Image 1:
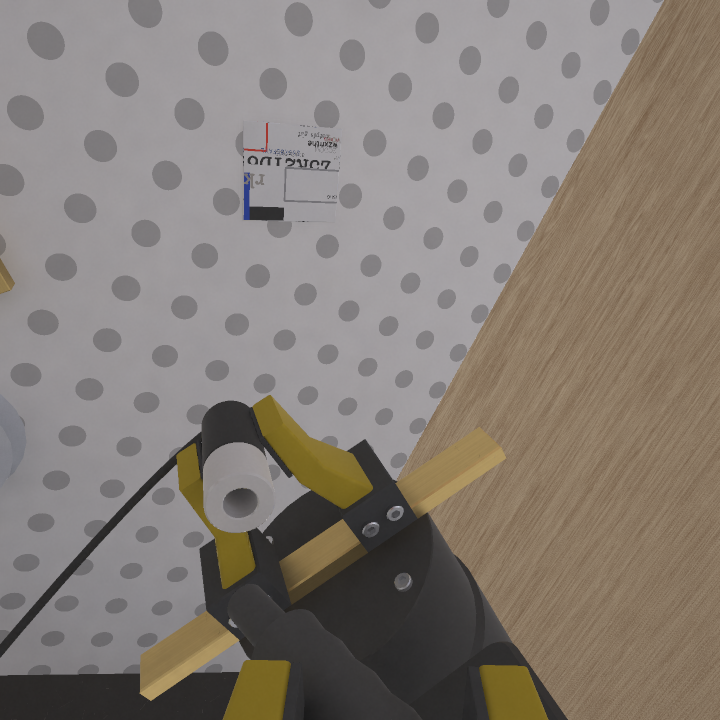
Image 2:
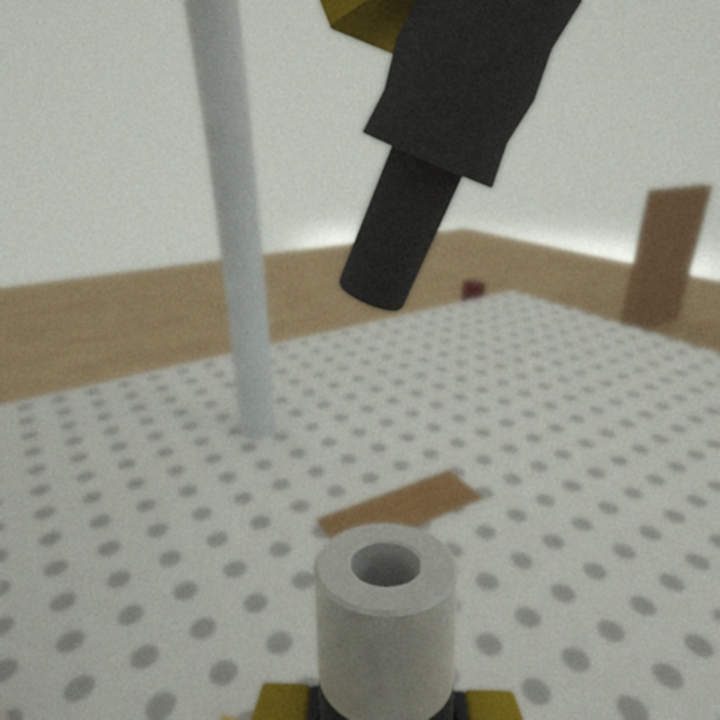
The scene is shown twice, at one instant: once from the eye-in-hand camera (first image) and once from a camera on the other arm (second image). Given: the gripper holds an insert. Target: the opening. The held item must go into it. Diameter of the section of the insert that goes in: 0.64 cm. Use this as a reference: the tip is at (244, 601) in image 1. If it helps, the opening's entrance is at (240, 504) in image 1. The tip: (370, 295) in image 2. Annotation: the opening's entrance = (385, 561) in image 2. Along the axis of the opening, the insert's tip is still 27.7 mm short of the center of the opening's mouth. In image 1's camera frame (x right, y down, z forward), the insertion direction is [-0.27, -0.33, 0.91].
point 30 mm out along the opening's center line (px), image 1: (255, 610)
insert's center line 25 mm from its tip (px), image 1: (338, 704)
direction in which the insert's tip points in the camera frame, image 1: [-0.64, -0.19, 0.75]
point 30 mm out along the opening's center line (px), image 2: (384, 271)
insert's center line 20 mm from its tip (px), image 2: (467, 64)
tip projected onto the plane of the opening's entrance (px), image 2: (372, 556)
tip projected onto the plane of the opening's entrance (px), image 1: (233, 505)
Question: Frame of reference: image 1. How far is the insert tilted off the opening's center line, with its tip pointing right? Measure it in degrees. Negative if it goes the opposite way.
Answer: -24
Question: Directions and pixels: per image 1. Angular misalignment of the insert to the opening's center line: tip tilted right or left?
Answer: left
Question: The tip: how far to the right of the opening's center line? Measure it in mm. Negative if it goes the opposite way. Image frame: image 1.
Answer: -1
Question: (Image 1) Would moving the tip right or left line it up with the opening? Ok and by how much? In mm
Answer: right, 1 mm
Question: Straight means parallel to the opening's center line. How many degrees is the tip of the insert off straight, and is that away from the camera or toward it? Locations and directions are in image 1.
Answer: 4°, away from the camera
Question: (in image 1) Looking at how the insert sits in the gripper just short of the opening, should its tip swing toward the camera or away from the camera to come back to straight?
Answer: Its tip should swing 4° toward the camera.
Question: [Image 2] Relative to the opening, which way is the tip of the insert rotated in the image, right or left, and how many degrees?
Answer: Left, 23 degrees
